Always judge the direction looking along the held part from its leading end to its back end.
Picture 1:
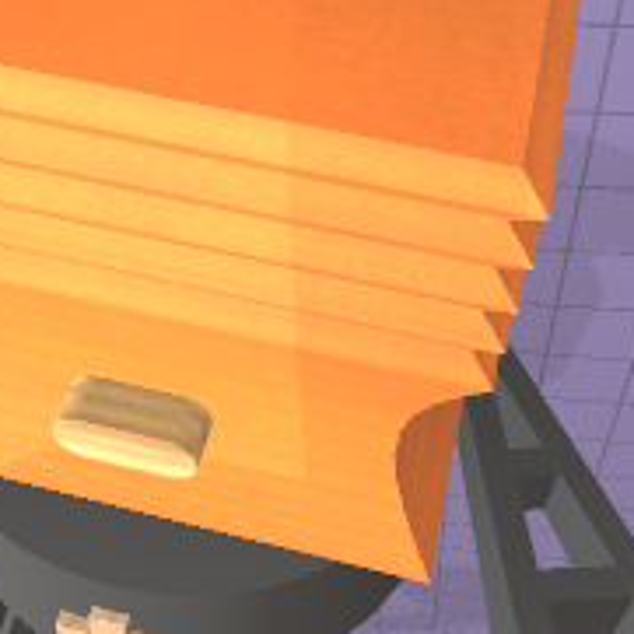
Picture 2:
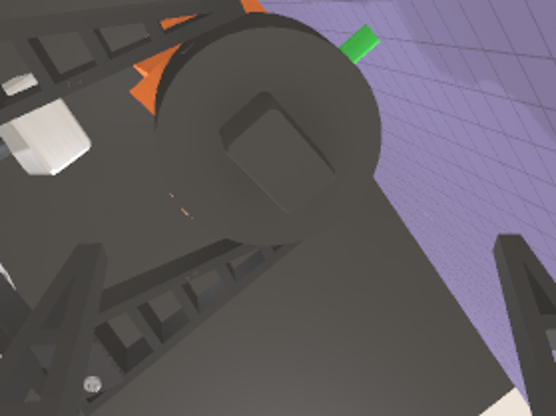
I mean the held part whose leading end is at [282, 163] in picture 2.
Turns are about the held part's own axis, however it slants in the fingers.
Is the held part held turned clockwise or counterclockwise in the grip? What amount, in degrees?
counterclockwise, 18°
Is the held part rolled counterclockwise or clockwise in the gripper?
counterclockwise
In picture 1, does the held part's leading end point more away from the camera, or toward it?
away
